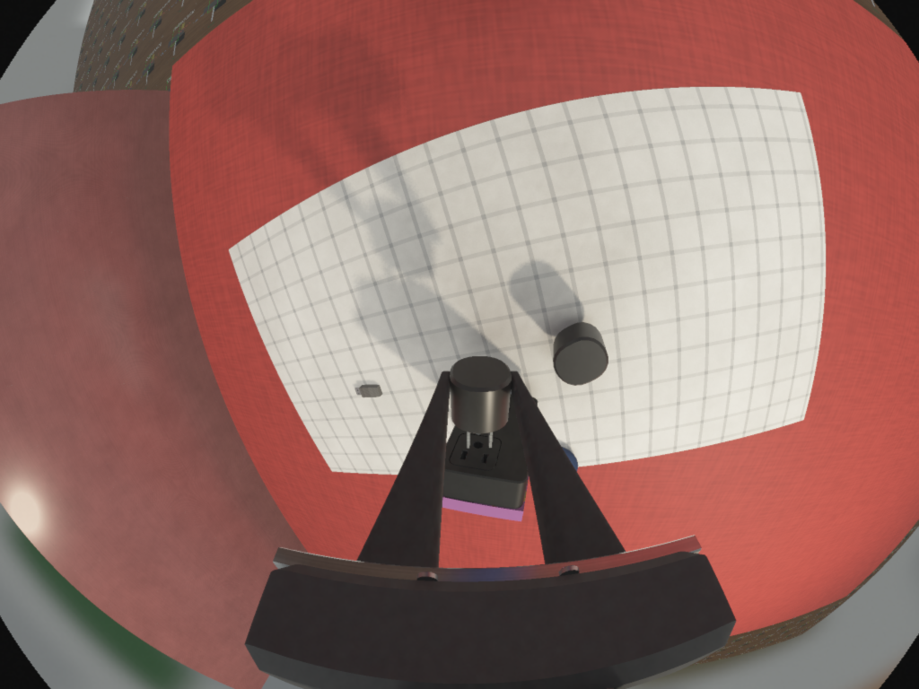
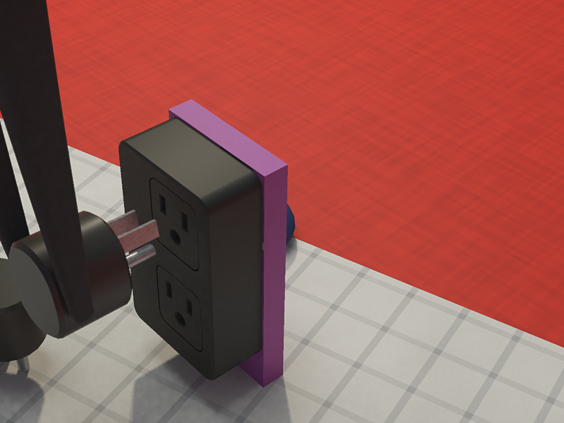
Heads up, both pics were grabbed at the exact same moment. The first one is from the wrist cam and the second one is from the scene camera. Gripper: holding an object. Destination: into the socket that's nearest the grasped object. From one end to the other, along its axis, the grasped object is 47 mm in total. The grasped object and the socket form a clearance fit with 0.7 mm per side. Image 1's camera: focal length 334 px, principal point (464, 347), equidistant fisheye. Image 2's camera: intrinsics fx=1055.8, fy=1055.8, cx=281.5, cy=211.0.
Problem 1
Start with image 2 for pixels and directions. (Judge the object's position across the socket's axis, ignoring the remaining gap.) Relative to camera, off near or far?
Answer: Far

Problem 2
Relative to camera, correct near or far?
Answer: Near

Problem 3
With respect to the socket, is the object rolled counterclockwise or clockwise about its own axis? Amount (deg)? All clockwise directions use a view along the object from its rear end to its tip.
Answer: counterclockwise, 14.3°

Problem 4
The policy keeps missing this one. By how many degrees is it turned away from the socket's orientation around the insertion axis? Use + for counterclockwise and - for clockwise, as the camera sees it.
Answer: 14.3°

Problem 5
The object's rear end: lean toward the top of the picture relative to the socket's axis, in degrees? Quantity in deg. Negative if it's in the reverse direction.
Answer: 0.9

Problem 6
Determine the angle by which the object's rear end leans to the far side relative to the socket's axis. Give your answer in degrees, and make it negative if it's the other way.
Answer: -0.8
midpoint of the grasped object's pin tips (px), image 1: (478, 438)
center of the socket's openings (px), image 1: (476, 450)
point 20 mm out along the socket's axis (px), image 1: (476, 425)
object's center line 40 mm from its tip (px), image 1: (480, 382)
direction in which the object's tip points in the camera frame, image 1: [0.00, 0.90, 0.44]
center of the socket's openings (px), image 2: (174, 224)
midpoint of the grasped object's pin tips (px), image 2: (150, 234)
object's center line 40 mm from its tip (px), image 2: (52, 283)
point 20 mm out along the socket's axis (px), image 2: (128, 248)
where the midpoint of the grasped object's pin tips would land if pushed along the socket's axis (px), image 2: (171, 223)
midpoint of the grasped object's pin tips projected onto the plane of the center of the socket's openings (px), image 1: (478, 450)
